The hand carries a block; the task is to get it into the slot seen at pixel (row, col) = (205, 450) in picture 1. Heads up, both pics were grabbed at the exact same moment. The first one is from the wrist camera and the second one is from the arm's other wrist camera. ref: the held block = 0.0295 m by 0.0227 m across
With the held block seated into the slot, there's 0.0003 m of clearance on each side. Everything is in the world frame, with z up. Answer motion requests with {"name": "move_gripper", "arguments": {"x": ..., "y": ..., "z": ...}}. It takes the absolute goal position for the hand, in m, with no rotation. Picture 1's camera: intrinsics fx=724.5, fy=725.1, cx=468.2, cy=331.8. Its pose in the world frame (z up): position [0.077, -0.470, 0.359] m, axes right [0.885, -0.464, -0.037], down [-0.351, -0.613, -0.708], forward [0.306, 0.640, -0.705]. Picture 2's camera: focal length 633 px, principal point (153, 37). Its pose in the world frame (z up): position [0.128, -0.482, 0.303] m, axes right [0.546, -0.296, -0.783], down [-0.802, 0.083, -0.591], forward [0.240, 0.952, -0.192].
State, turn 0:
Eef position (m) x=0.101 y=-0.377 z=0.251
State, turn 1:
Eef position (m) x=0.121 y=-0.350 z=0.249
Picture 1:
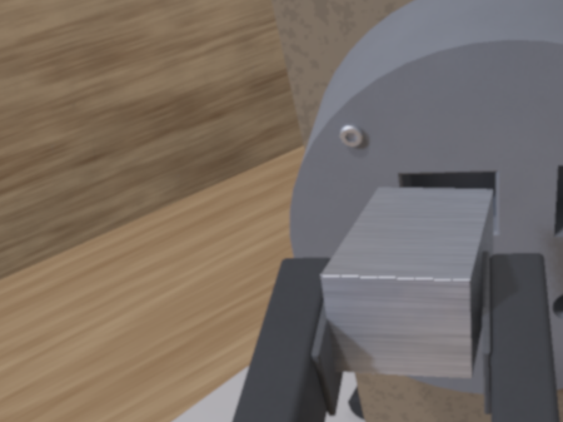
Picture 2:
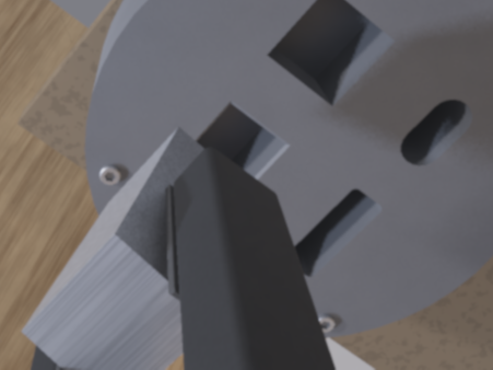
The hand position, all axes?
x=0.121 y=-0.350 z=0.249
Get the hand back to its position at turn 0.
{"name": "move_gripper", "arguments": {"x": 0.101, "y": -0.377, "z": 0.251}}
